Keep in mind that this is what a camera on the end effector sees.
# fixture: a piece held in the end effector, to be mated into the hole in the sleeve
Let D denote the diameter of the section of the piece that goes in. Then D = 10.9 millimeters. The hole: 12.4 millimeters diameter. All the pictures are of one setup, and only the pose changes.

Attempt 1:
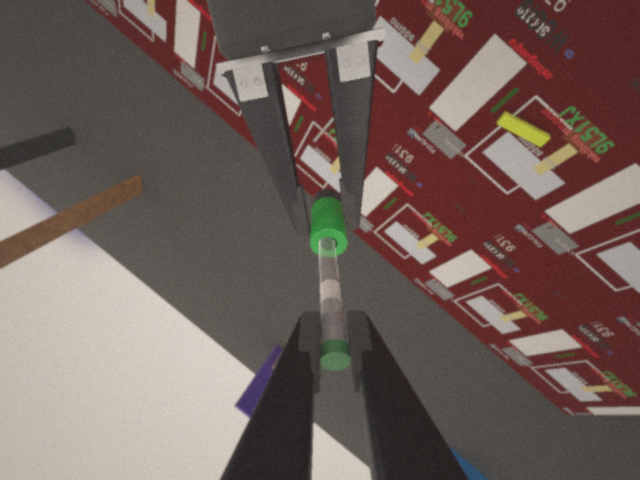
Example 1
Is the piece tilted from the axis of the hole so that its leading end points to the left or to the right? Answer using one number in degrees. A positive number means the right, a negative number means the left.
-2
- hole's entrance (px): (328, 243)
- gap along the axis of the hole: 1 mm

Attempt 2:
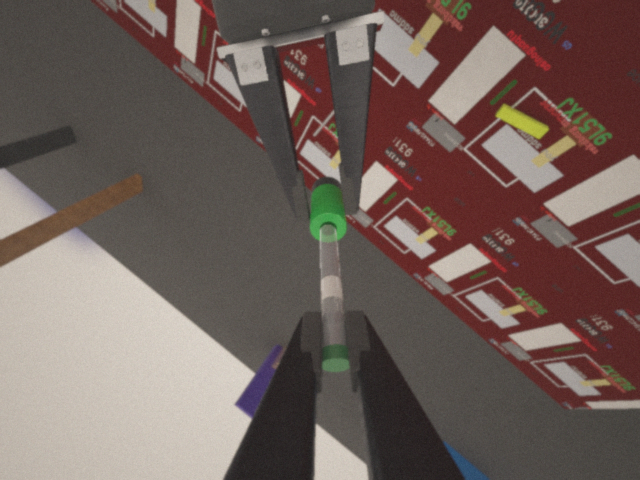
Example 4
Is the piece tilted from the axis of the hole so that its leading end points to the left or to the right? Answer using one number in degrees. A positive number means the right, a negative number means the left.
-1
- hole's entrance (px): (328, 228)
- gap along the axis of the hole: 9 mm

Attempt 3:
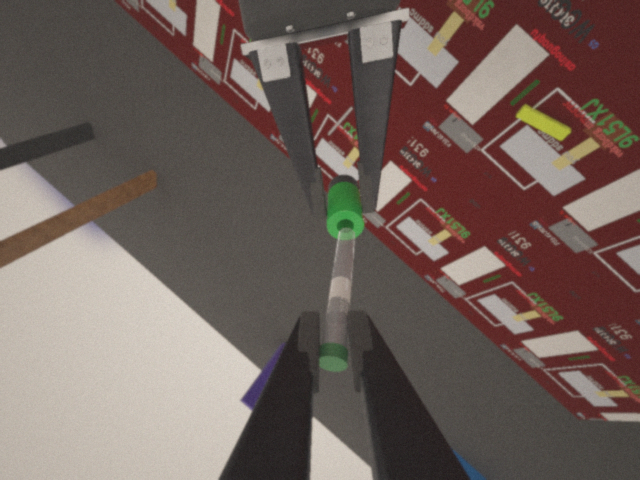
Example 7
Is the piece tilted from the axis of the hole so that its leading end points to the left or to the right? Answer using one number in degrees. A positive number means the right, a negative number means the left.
6
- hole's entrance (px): (345, 226)
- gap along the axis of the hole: 10 mm
